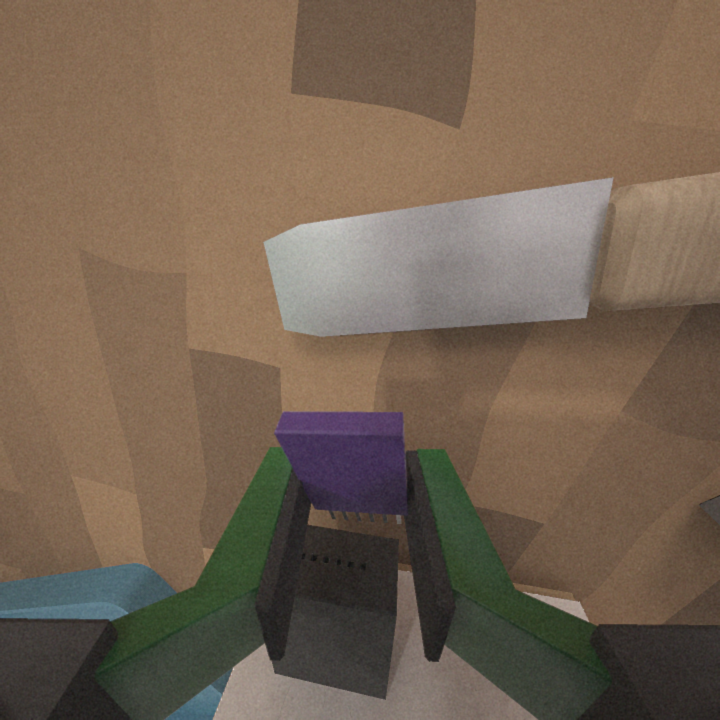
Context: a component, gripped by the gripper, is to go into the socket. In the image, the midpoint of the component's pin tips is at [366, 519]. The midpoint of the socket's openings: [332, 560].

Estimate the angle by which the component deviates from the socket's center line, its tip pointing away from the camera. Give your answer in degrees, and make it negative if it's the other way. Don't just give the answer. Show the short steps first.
If it were straight, the component would be seen about 36° from end-on
It's seen about 22° from end-on
Its back end leans 36 - 22 = 14° nearer to the camera, so its tip points further from the camera
Answer: 14
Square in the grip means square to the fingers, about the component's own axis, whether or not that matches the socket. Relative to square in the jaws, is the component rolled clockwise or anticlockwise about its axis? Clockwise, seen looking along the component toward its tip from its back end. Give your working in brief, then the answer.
Across its tip, its midline runs from [332, 517] to [401, 522]
Square in the fingers, that would run from [332, 521] to [401, 517]
So it's rolled about 6° clockwise
Answer: clockwise
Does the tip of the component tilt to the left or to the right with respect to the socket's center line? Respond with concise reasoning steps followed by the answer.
Tip at [366, 519]
30 mm back along its center line: [338, 423]
If it were straight, that would be at [371, 384]
The difference has a component of 33.8 px to the left
At about 7.2 px/mm, that's 33.8 / 7.2 = 4.7 mm
Its back end leans asin(4.7 / 30) = 9° that way, so its tip points to the right
Answer: right
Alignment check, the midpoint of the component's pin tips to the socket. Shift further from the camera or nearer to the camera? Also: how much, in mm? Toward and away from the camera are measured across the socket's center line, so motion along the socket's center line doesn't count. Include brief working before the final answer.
Tip at [366, 519], socket at [332, 560]
Gap along the axis ≈ 10.2 mm
Pushed straight in, it lands at [365, 552]
Its miss has a component of 7.3 px further from the camera
Scale that way ≈ 5.09 px/mm
Offset = 7.3 / 5.09 = 1.4 mm
Answer: 1.4 mm nearer
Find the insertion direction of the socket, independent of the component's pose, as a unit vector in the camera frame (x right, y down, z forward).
[-0.02, 0.91, 0.41]
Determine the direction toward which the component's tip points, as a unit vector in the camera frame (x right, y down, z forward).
[0.13, 0.77, 0.63]
